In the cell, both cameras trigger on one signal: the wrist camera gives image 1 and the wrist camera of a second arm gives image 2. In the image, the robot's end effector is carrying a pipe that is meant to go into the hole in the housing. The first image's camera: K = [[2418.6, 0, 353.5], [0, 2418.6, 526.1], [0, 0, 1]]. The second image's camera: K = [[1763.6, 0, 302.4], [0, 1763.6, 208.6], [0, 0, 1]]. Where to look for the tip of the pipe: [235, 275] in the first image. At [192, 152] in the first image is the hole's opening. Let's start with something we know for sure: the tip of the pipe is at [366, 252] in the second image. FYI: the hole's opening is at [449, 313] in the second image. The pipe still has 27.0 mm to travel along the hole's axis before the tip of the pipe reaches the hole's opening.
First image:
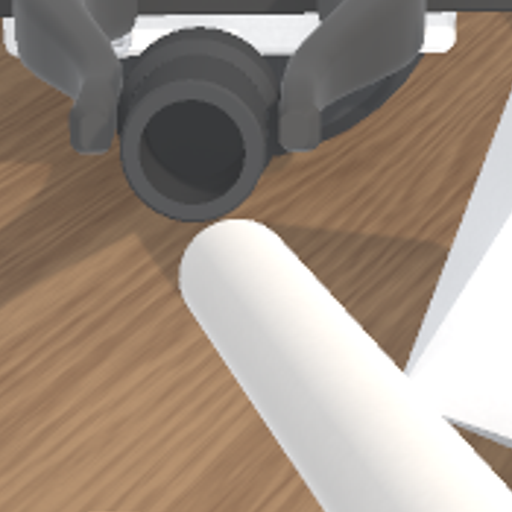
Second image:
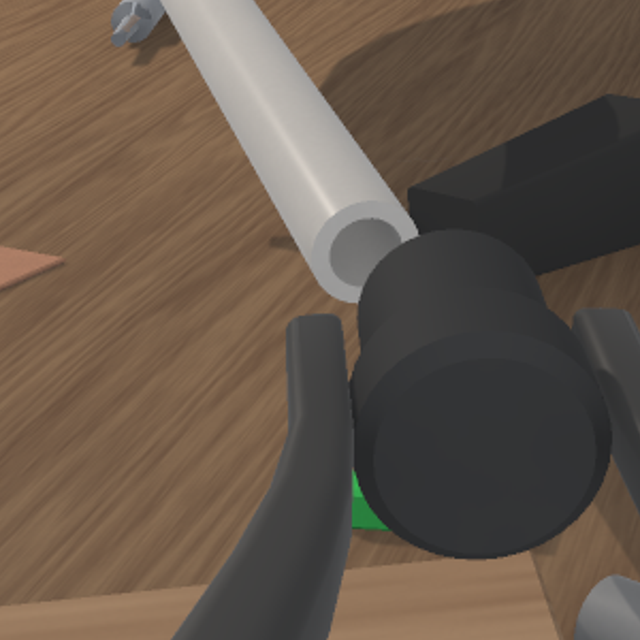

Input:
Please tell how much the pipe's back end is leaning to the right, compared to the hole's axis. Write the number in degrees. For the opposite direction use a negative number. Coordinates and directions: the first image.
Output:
12

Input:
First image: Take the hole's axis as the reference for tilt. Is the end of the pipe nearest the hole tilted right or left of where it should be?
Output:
left

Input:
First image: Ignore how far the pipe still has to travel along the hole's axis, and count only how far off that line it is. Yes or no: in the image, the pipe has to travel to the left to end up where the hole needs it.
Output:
Yes

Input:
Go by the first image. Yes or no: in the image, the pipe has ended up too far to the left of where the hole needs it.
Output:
No

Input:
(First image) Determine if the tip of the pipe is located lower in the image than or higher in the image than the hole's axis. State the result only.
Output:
lower

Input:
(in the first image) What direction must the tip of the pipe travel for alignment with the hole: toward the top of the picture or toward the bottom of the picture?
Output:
up

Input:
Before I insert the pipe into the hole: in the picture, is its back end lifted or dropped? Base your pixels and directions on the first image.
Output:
Lifted

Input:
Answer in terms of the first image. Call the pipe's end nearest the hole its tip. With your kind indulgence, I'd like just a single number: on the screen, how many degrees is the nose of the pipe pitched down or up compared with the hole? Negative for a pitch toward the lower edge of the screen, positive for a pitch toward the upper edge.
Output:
-3°
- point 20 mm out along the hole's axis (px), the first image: [182, 199]
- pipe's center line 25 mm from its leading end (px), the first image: [286, 340]
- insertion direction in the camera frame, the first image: [-0.01, -0.37, 0.93]
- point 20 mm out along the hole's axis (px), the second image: [427, 223]
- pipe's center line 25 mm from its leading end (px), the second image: [306, 158]
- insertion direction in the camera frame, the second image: [0.03, 0.37, -0.93]
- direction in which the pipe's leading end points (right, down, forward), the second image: [0.23, 0.40, -0.89]
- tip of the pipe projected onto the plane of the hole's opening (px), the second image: [384, 378]
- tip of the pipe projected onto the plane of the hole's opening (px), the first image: [243, 205]

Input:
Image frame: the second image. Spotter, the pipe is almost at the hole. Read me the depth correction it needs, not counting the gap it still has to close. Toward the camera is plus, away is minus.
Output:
+4.8 mm

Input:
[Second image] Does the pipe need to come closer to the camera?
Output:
Yes.
